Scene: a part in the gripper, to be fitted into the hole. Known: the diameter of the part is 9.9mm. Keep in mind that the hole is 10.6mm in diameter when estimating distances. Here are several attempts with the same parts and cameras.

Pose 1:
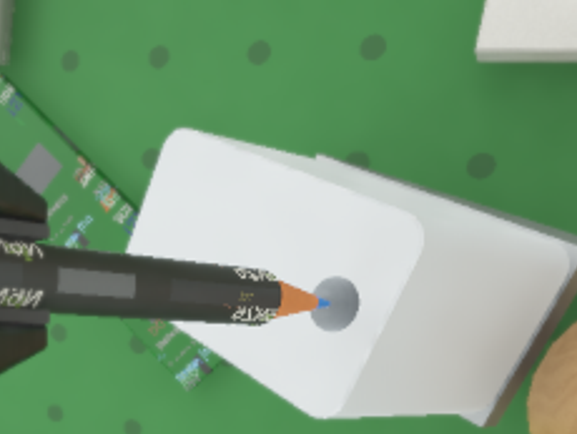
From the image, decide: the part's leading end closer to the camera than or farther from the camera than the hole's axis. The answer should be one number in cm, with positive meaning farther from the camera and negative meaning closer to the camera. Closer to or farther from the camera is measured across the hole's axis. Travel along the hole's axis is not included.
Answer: 0.0
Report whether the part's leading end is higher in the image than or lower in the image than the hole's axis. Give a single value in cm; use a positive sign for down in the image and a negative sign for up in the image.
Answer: 0.0
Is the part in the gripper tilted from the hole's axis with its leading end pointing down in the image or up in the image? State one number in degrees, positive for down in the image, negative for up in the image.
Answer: 0
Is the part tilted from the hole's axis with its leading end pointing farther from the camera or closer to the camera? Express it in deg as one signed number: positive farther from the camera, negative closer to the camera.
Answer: 0
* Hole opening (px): (333, 304)
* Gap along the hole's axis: 0.2 cm

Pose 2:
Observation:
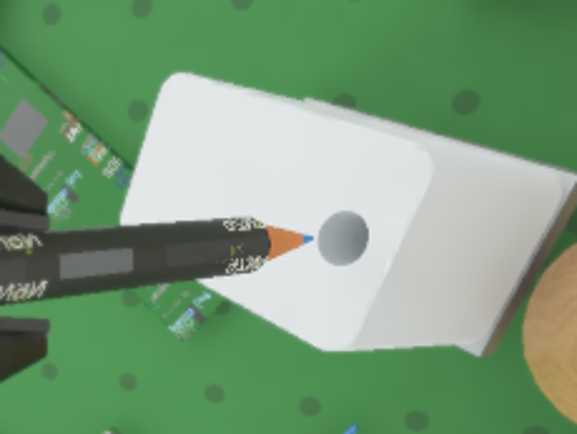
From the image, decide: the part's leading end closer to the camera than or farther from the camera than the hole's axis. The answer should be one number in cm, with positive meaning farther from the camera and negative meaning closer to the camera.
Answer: 0.2
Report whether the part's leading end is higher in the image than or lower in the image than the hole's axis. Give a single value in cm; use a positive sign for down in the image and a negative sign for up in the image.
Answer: 0.0
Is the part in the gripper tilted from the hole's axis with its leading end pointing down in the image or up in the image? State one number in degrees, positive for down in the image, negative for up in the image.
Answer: -6
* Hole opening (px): (342, 238)
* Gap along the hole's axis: 0.6 cm

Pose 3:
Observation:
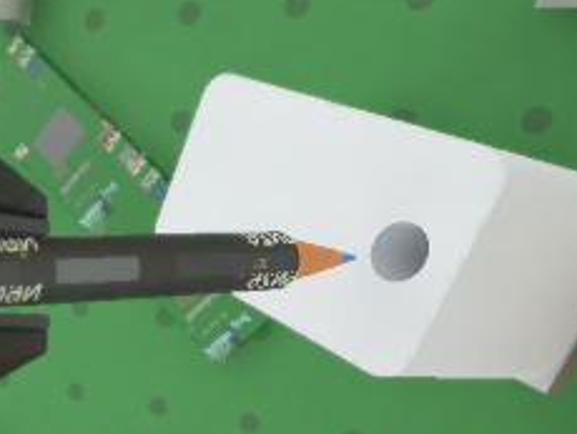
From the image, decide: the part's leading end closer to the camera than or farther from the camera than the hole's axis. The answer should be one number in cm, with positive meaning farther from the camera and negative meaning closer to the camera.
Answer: 0.7
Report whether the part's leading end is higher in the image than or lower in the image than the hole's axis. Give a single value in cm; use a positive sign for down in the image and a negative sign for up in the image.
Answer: 0.2
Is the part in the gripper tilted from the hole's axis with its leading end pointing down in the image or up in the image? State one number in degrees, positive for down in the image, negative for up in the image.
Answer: -7
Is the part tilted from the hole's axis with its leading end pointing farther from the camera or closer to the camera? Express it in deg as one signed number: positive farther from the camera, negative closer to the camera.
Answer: -3
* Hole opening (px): (398, 251)
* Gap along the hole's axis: 0.1 cm

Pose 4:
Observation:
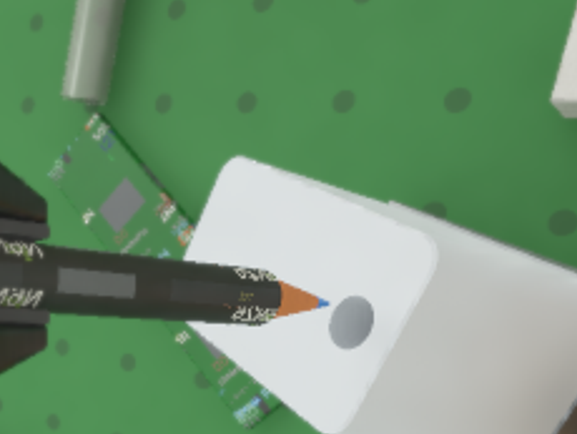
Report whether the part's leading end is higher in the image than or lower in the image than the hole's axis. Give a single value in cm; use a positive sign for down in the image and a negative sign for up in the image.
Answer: -0.2
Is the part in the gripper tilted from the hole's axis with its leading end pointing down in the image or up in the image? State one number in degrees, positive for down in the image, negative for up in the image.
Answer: -6
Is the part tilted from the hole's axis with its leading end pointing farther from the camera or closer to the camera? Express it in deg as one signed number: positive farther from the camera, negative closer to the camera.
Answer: 11
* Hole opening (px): (350, 322)
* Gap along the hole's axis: 0.7 cm

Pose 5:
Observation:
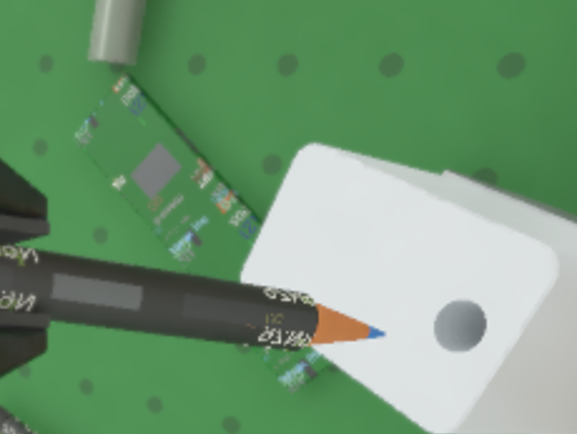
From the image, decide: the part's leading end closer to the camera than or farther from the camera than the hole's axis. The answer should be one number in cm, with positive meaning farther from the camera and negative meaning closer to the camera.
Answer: -0.5
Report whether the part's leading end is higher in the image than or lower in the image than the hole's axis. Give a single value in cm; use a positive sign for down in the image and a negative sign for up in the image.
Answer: 0.3
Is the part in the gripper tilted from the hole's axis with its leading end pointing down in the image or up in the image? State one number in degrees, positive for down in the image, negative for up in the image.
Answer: 2
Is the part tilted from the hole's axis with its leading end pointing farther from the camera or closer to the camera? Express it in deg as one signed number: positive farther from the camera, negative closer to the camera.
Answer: -5
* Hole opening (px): (459, 326)
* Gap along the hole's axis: 2.9 cm

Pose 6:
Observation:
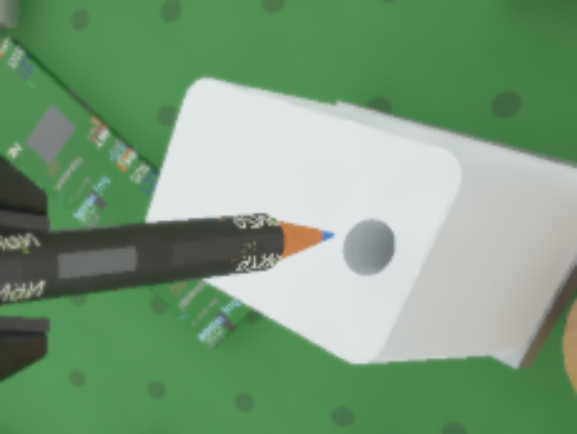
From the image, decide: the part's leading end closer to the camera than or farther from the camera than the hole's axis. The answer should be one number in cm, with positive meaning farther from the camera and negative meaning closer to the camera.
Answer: 0.3
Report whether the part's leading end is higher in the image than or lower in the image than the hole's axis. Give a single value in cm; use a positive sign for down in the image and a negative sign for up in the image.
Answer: -0.2
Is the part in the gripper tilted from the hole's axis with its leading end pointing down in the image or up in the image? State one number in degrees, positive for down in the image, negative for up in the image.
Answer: -6
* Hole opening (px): (368, 247)
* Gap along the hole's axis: 0.7 cm

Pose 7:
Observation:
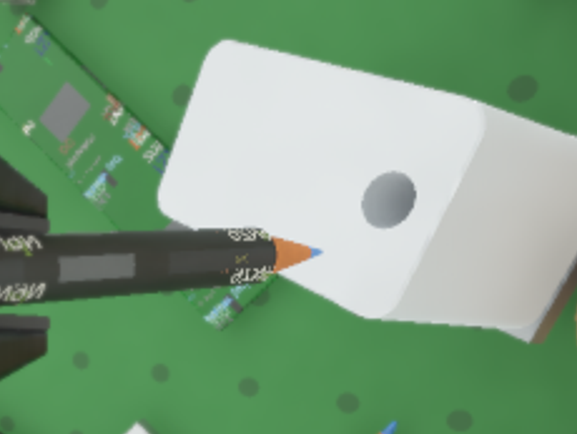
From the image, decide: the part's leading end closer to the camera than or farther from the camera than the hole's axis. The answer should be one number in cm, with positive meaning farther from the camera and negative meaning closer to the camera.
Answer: 0.5
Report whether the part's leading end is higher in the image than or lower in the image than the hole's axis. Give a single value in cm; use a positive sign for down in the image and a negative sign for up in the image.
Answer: 1.1
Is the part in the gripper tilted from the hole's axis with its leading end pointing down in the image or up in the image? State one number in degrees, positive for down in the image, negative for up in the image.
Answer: -7
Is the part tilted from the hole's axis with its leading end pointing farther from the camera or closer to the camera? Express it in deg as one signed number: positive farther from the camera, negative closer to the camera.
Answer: 3
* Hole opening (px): (387, 200)
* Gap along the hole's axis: 0.9 cm

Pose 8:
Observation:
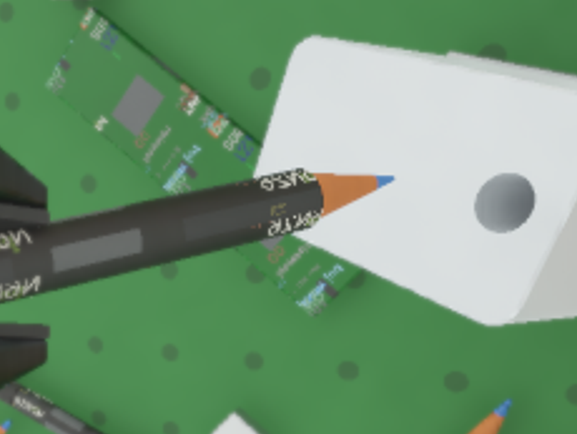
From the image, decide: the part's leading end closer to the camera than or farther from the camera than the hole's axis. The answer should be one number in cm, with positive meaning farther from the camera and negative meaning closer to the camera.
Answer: 0.5
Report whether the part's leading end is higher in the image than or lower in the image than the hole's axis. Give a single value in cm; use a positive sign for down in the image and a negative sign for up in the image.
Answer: -0.4
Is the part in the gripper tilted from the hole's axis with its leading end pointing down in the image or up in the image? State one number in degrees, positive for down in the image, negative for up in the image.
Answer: -11
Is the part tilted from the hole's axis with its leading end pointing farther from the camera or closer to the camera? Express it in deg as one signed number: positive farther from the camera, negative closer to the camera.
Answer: -6
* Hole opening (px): (503, 203)
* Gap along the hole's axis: 2.4 cm
